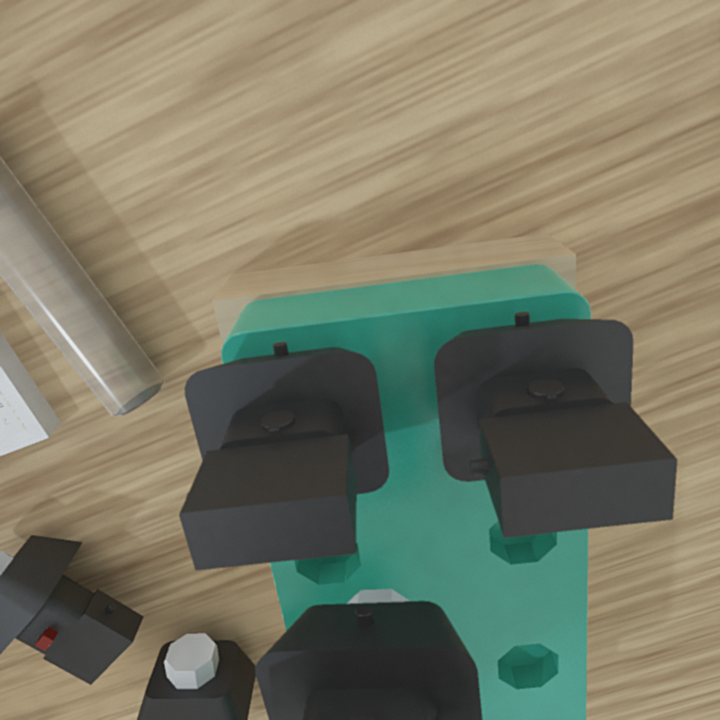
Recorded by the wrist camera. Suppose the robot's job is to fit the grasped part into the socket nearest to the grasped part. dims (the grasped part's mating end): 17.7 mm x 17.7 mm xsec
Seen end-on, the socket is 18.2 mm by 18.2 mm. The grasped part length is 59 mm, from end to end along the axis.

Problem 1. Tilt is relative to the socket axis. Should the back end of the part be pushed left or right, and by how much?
Right, 6°

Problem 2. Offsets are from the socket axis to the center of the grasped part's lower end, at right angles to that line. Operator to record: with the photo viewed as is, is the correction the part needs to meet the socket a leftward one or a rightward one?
Leftward

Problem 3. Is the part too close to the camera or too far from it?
Too close
